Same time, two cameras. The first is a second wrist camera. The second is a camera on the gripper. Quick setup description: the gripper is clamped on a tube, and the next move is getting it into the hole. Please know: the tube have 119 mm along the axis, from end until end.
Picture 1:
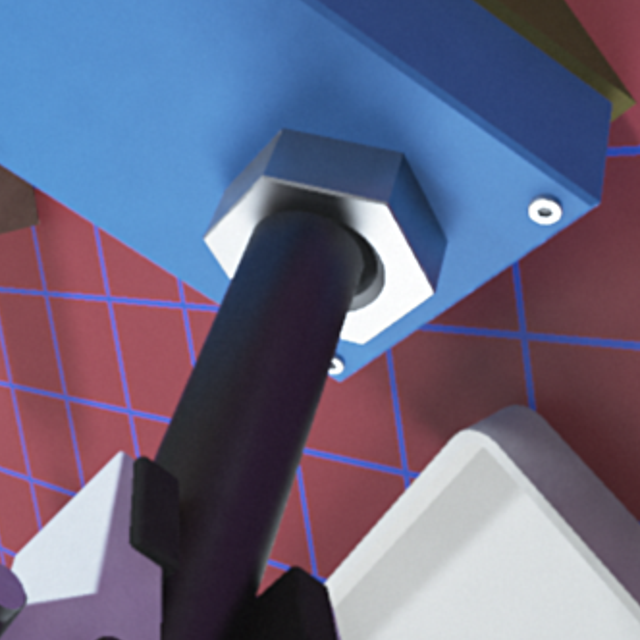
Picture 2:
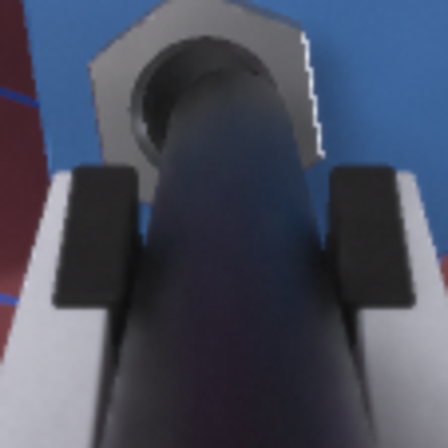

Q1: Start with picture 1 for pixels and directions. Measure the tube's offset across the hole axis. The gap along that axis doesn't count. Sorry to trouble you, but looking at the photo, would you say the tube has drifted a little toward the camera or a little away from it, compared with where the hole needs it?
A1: toward
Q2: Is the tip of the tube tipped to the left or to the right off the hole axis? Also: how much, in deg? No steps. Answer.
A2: right, 1°
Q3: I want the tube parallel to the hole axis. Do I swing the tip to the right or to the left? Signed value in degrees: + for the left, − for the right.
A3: 1
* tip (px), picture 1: (305, 254)
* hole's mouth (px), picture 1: (315, 265)
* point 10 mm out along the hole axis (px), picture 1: (299, 311)
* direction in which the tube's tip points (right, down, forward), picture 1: [0.33, -0.69, 0.64]
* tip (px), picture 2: (230, 129)
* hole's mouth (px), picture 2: (205, 111)
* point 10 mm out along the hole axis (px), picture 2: (203, 126)
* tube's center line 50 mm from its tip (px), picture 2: (232, 237)
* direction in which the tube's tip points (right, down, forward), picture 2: [-0.01, -0.05, 1.00]
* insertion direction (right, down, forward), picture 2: [0.00, -0.05, 1.00]
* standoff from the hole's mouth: 1.9 mm
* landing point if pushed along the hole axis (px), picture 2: (230, 126)
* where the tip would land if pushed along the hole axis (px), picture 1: (308, 246)
